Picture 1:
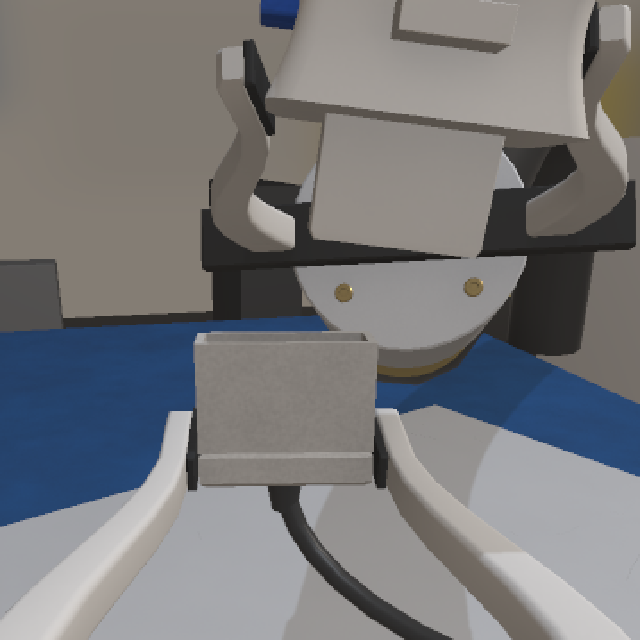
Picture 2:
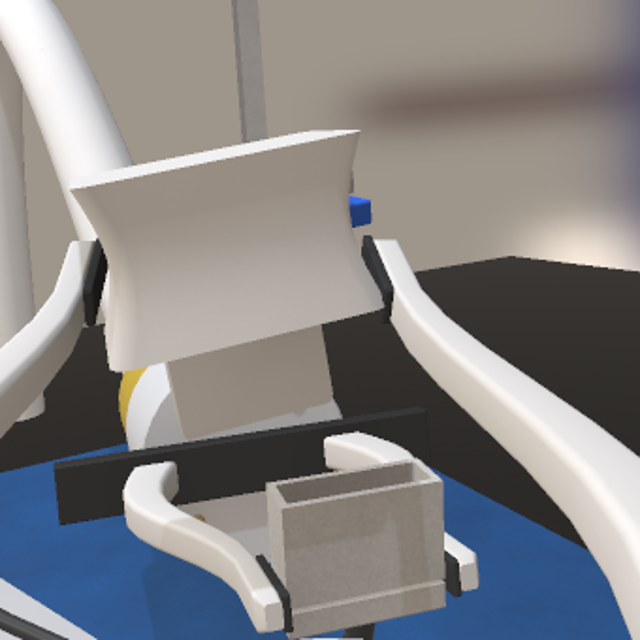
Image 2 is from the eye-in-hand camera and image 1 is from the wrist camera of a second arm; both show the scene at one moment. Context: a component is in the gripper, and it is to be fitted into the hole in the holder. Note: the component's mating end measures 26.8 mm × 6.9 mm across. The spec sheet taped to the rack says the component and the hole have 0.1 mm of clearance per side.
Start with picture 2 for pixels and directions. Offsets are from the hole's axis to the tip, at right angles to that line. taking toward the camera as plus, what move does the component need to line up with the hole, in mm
-4 mm
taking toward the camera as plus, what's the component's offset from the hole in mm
+4 mm
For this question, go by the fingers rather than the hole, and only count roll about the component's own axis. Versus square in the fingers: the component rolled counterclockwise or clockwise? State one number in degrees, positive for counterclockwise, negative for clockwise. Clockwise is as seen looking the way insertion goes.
10
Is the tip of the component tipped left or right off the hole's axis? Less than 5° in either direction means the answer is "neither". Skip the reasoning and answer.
right
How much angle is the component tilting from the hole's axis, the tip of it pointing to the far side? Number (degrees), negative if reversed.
2
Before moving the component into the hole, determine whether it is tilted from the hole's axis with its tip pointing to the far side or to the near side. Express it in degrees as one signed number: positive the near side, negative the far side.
-2
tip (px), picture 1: [391, 246]
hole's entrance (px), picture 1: [285, 337]
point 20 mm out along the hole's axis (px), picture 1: [285, 212]
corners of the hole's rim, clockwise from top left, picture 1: [205, 333], [362, 332], [368, 341], [202, 342]
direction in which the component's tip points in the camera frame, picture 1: [-0.12, 0.94, 0.33]
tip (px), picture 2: [255, 414]
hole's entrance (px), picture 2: [353, 481]
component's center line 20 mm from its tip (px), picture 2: [234, 304]
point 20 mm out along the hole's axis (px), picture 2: [348, 374]
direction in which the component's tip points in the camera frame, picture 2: [0.19, 0.97, 0.18]
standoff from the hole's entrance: 15 mm
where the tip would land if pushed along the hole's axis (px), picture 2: [260, 493]
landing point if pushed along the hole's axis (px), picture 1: [386, 338]
